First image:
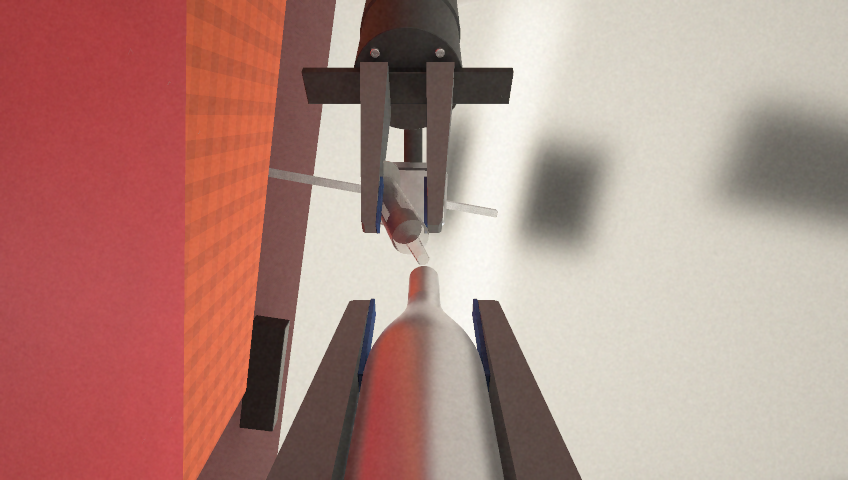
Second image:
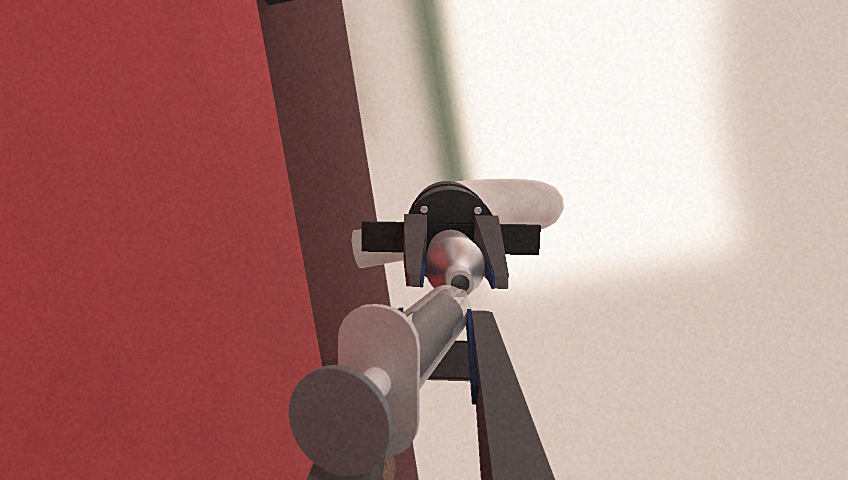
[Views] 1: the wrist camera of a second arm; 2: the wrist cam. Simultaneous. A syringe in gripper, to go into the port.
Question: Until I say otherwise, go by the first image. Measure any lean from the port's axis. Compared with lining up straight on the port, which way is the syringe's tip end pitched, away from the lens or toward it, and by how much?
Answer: Away from the lens, 3.1°
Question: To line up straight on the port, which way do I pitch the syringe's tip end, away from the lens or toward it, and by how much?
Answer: Toward the lens, 3.1°
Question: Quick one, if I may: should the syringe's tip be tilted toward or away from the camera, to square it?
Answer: Toward
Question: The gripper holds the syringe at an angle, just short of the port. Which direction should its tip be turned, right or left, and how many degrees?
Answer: Left, 15.9 degrees
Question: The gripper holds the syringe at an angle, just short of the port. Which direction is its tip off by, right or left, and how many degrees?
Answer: Right, 15.9 degrees
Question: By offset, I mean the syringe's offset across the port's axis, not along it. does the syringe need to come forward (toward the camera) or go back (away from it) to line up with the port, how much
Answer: back, 2.1 mm
